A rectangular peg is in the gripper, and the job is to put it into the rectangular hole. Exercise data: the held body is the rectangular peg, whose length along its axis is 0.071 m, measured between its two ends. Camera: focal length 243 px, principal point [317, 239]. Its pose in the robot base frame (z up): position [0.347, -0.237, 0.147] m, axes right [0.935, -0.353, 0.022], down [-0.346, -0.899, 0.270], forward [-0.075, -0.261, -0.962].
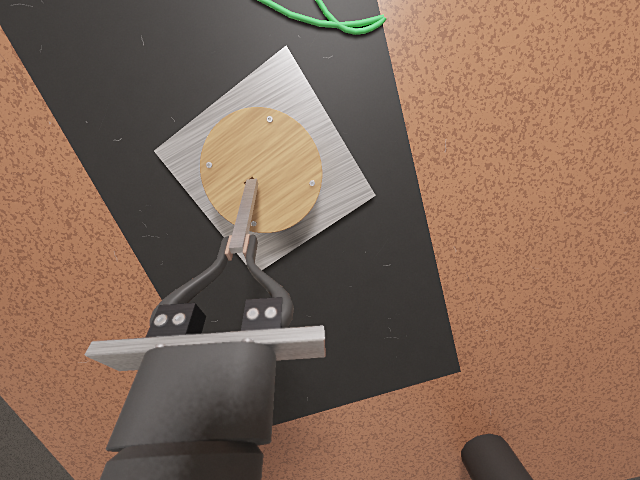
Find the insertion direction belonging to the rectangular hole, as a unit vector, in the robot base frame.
[0.00, 0.00, -1.00]

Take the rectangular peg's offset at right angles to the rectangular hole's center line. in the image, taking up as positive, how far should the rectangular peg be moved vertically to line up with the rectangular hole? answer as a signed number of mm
-1.3 mm

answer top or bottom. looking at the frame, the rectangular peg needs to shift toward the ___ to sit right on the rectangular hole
bottom

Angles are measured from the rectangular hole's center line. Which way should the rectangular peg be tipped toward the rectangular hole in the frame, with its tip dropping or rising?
dropping

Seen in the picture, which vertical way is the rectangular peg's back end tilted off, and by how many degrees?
Down, 31°

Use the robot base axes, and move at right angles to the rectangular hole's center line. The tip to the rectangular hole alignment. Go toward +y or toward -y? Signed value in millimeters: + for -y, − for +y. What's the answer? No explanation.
0.0

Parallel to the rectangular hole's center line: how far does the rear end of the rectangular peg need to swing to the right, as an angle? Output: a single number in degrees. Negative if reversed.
-2

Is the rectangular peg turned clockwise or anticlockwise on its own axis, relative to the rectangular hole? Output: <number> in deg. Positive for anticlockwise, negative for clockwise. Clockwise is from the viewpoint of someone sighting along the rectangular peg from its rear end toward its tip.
-28

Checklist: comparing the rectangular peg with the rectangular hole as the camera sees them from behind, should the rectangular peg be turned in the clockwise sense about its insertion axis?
No

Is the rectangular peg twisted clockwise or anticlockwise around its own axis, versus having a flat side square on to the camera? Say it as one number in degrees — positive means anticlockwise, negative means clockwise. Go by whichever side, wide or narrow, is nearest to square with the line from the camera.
26

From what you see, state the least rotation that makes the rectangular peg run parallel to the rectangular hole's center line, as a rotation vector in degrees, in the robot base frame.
[-30, 9, 0]

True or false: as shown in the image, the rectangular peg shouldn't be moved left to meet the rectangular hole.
False

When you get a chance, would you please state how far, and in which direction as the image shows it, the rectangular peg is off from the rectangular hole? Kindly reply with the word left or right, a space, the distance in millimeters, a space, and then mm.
right 3.4 mm

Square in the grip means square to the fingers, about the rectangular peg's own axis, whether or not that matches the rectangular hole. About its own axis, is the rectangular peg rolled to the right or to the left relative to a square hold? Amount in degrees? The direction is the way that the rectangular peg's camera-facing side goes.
Left, 2°

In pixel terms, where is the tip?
[252, 181]

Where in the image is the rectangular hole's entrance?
[250, 183]

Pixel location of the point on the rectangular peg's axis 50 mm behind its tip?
[242, 225]

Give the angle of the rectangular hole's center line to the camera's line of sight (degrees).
14°

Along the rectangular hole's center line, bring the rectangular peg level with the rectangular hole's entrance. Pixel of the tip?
[254, 181]
